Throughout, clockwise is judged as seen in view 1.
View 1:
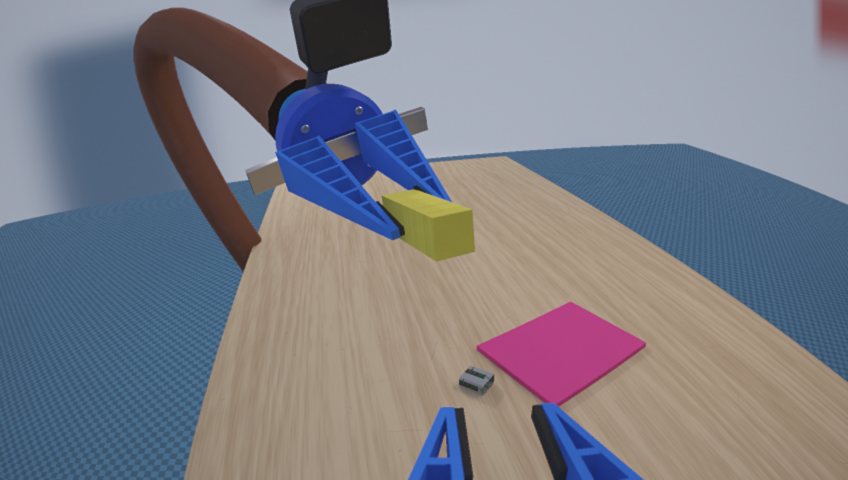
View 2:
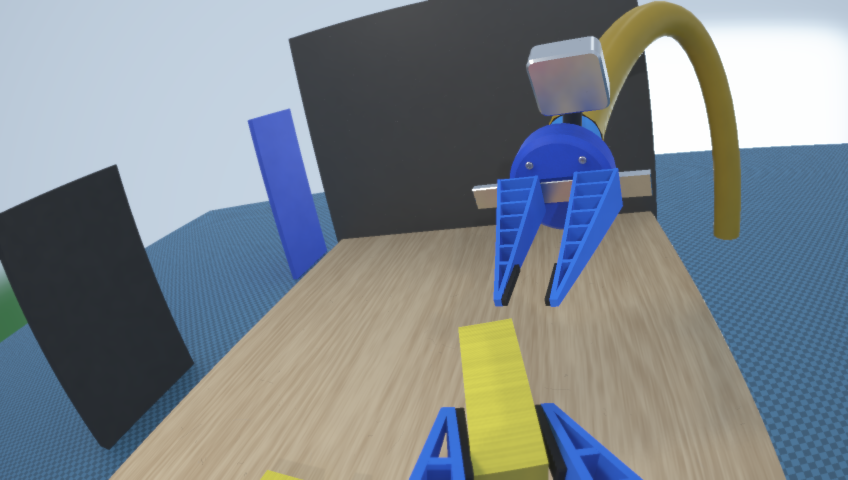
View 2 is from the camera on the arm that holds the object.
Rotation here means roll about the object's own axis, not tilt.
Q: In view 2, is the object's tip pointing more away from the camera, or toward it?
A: Away
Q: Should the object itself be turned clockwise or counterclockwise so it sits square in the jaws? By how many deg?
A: Counterclockwise, 11°
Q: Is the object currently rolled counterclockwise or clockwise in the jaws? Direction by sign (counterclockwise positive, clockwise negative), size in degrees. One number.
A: -11
